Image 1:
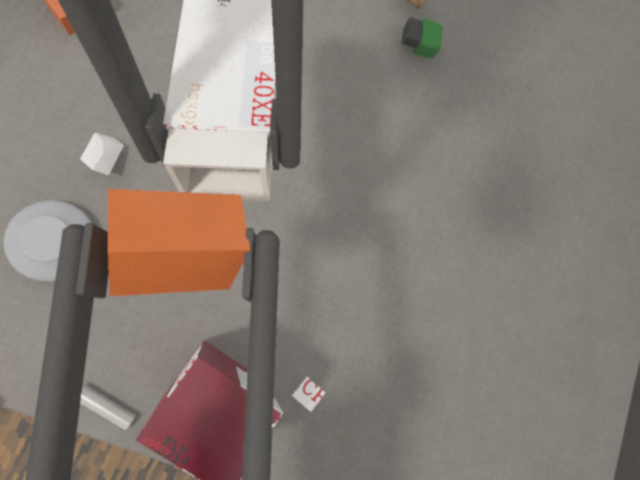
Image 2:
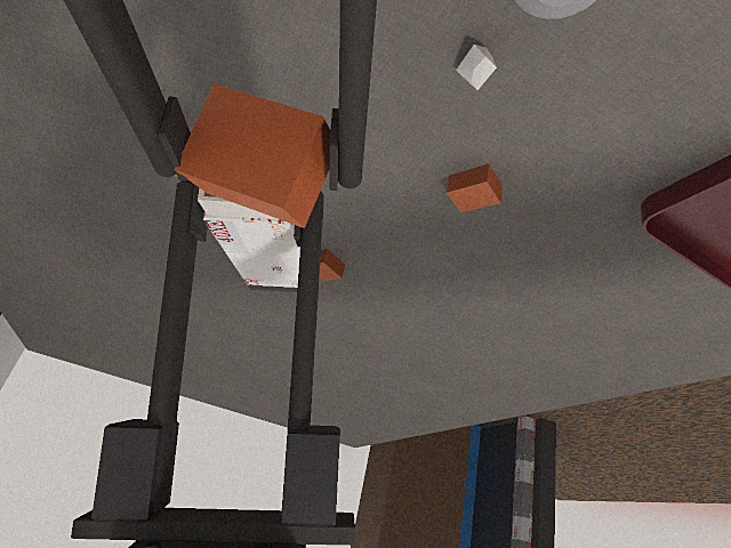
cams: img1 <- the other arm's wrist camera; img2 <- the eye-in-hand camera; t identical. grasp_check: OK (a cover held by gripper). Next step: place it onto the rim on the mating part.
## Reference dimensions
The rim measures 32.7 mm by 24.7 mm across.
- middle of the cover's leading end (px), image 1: (173, 217)
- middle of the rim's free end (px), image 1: (220, 183)
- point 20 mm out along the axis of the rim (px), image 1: (215, 236)
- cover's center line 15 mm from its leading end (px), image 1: (177, 259)
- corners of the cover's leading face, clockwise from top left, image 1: (107, 188), (240, 193), (222, 239), (109, 240)
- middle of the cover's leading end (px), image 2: (272, 170)
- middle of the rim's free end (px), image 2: (247, 171)
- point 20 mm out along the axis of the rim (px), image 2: (236, 141)
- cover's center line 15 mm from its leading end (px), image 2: (253, 150)
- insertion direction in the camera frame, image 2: [-0.06, 0.28, 0.96]
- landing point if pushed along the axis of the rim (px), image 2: (278, 194)
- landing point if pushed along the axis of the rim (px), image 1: (180, 170)
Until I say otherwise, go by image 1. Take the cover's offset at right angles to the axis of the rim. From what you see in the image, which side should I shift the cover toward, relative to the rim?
The right
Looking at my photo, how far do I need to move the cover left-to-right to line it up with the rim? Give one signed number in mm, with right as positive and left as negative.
+14 mm
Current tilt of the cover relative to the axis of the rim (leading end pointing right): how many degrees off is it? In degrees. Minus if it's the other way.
-11
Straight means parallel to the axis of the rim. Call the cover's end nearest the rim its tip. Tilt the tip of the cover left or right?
Right
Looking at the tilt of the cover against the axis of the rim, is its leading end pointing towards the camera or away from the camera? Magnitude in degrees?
away, 10°
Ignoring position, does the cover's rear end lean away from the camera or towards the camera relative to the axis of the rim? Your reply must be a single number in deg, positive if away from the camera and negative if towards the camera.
-10
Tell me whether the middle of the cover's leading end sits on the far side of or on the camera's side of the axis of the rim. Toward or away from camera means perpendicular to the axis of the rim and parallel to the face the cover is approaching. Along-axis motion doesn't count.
camera's side
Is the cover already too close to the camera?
Yes
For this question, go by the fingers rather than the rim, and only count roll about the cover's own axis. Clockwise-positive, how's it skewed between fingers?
+20°
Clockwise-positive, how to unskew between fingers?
-20°
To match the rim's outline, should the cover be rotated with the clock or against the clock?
against
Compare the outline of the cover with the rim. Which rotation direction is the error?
Clockwise
